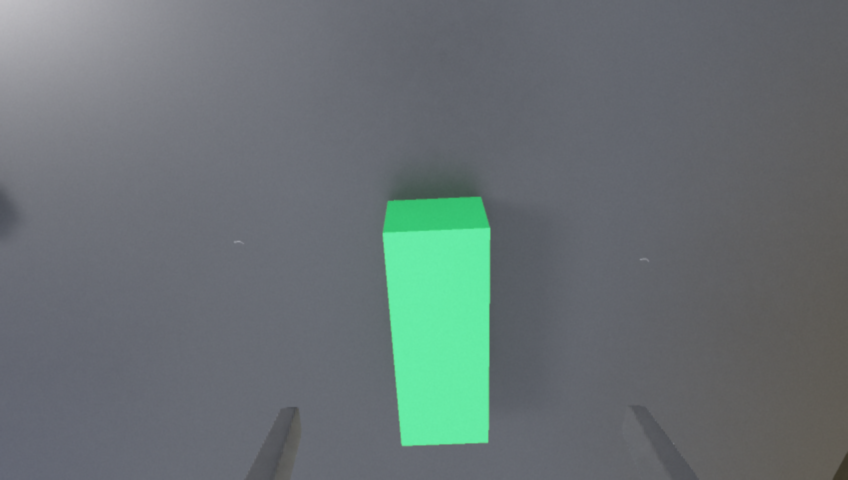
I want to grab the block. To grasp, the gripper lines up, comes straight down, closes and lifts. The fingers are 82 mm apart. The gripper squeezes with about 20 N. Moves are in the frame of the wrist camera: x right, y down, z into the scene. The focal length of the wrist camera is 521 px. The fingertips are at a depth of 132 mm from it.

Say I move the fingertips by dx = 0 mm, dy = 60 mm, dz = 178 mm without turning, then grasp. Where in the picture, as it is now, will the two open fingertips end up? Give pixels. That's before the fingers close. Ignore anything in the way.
(371, 416) and (509, 415)

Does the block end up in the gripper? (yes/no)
no
